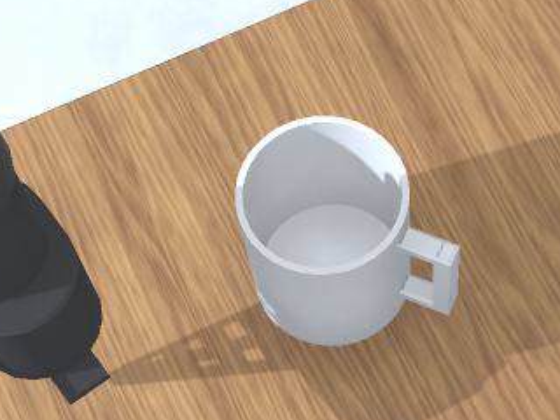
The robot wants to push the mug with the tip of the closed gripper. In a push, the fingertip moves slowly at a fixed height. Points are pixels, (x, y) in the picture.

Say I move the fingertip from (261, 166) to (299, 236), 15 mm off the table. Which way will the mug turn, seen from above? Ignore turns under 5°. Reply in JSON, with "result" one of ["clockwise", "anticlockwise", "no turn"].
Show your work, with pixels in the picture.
In the picture, it goes mostly down.
The center of mass is at (339, 245). Projected to the push's height, it's at (341, 266).
The push's line passes left of the center of mass.
Pushing down, left of the center of mass, turns it counterclockwise.
Answer: {"result": "anticlockwise"}
